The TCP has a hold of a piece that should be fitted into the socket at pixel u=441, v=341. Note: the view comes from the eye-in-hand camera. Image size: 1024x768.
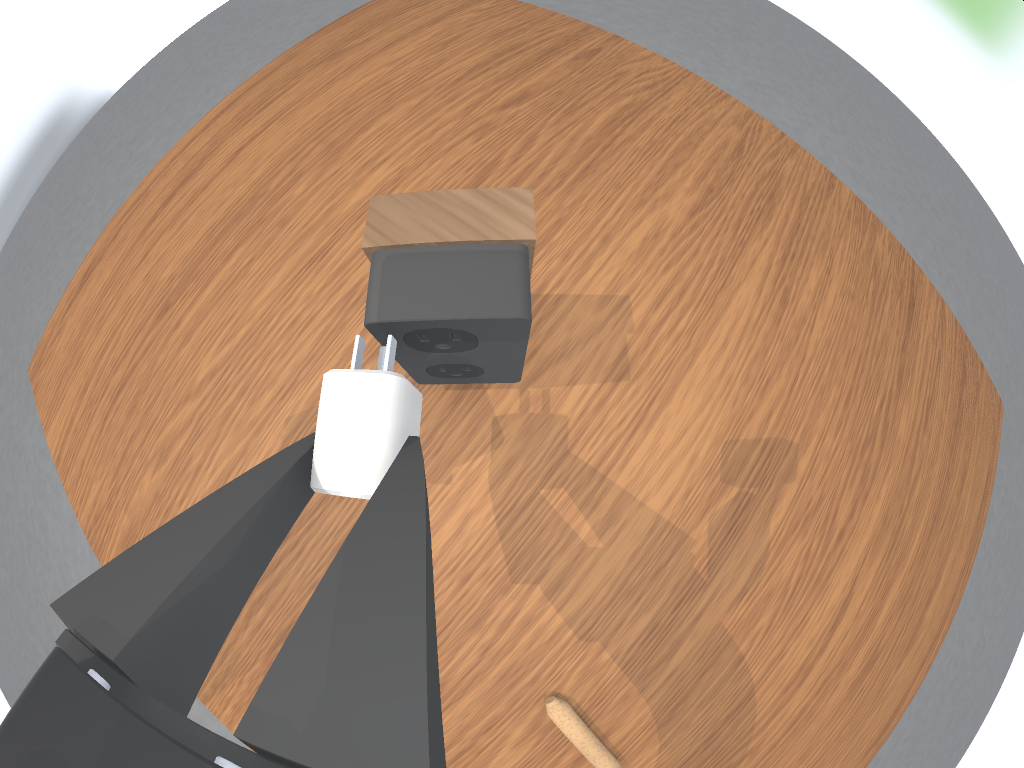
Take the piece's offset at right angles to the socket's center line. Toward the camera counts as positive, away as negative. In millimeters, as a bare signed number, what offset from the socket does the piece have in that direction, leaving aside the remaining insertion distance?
7
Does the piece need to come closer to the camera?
No.
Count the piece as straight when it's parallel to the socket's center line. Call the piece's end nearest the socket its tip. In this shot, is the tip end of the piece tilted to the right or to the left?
It's tilted to the right.
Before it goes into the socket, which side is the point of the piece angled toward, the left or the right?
It's angled toward the right.
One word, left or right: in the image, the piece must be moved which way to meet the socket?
right
